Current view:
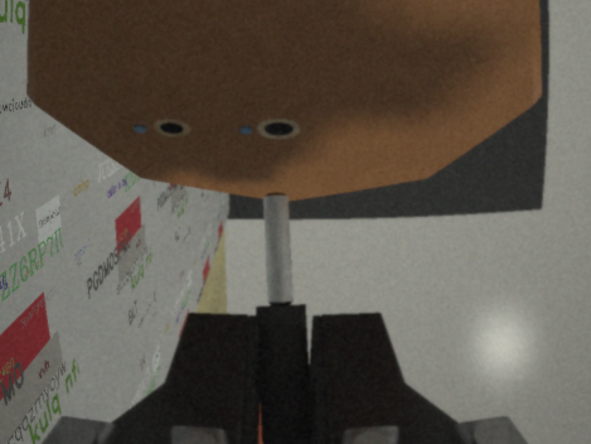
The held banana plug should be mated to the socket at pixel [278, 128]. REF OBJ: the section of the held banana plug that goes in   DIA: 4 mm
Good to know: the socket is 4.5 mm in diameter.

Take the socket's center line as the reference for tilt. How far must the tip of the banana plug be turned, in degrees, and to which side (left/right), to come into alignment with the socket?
3 degrees, right
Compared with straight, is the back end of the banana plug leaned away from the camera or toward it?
Away from the camera
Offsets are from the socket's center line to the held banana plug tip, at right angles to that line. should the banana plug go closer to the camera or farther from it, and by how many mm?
closer to the camera, 9.0 mm
